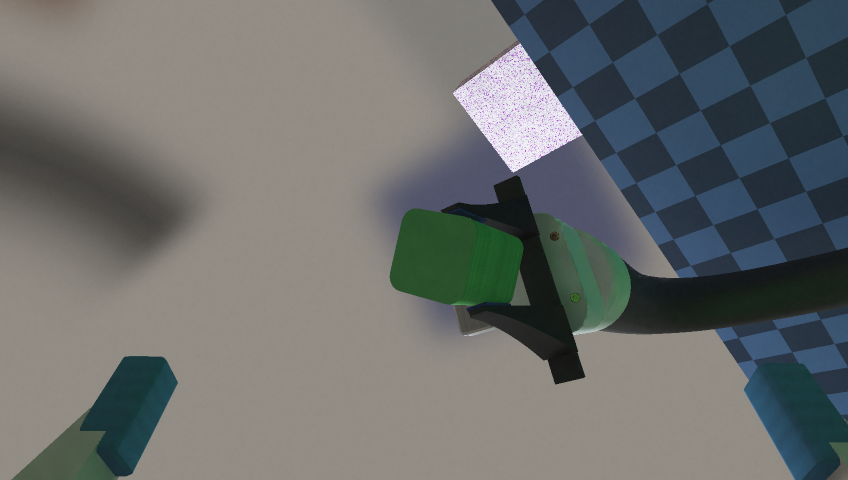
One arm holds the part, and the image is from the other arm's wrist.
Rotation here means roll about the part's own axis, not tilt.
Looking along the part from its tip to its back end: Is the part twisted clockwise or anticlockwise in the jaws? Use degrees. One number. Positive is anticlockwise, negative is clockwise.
-30.7
